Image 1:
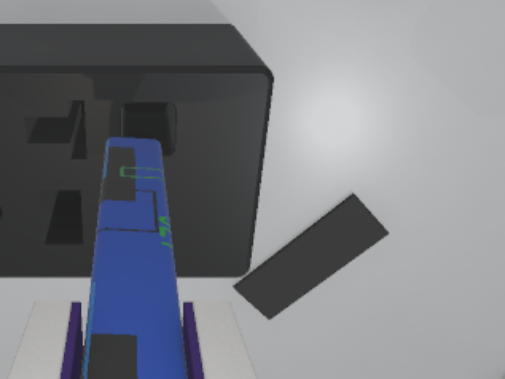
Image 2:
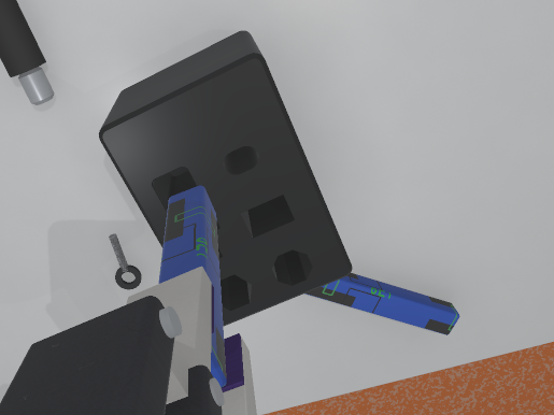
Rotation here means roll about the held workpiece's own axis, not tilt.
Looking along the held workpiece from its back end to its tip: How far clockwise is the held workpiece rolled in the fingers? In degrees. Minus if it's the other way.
3
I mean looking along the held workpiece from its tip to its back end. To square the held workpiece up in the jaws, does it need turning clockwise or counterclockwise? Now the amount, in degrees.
Clockwise, 3°
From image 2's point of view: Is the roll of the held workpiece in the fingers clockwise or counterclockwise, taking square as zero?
Clockwise
